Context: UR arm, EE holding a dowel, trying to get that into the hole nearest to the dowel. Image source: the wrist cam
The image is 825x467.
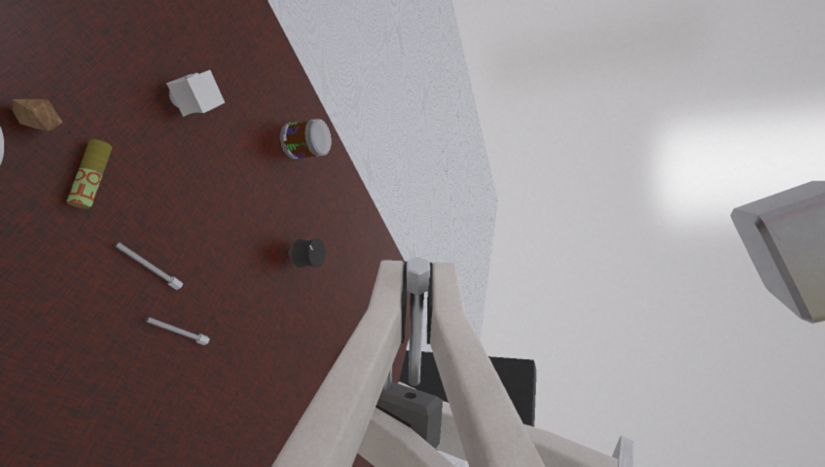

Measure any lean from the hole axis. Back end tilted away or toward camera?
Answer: toward
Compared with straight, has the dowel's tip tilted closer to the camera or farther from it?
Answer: Farther from the camera.
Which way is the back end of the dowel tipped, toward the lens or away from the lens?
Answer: Toward the lens
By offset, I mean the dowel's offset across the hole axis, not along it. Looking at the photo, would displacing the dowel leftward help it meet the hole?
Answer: Yes
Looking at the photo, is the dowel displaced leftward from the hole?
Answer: No
